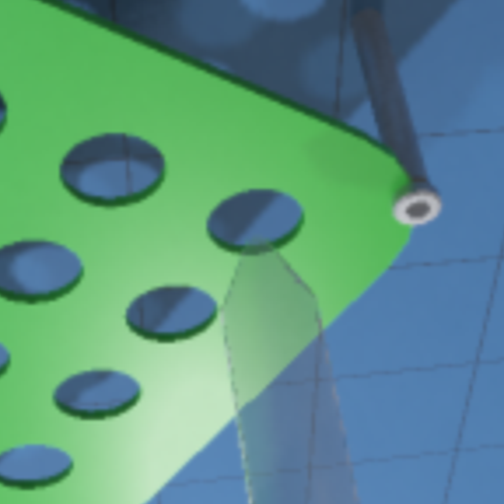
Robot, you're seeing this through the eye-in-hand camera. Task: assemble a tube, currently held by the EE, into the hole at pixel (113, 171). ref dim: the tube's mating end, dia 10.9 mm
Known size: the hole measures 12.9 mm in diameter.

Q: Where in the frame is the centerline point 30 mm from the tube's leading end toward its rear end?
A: (297, 464)

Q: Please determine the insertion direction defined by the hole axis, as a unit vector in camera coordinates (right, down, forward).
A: [-0.20, -0.81, 0.55]

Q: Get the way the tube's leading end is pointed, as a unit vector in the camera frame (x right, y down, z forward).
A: [-0.19, -0.82, 0.55]

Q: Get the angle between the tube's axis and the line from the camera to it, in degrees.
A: 50 degrees

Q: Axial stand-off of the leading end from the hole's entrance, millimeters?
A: 17.8 mm

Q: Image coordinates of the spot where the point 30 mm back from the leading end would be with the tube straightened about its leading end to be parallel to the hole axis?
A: (298, 463)

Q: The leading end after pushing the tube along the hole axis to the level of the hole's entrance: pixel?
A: (236, 133)

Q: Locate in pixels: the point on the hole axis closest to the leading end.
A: (126, 283)

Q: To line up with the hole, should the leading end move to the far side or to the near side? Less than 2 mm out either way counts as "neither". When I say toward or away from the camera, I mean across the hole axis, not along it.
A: Far side

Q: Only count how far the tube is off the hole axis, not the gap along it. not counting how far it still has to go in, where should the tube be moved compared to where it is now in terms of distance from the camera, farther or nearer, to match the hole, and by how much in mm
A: farther, 3.8 mm

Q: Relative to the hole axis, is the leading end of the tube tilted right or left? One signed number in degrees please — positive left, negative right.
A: 0

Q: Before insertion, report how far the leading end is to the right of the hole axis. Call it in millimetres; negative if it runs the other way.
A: +15.4

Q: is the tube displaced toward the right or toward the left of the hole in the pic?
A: toward the right
